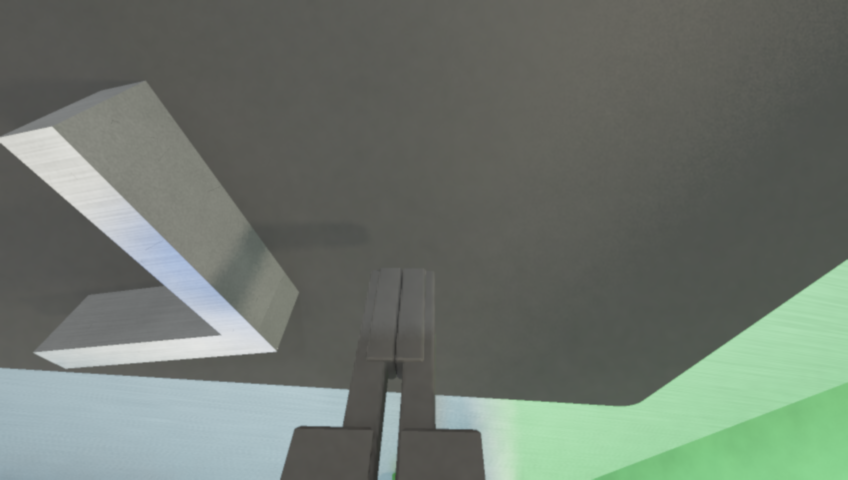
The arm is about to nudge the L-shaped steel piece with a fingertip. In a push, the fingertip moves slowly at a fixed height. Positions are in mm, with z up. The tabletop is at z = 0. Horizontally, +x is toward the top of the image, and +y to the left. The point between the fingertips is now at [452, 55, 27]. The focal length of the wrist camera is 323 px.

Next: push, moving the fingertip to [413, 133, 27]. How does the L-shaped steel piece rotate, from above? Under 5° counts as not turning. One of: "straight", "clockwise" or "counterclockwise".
clockwise
